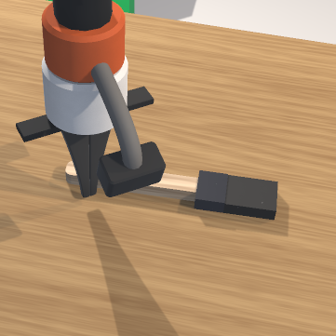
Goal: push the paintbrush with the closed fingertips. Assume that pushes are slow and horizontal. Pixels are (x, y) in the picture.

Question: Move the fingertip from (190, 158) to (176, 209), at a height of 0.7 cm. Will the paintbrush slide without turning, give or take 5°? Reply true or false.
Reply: false
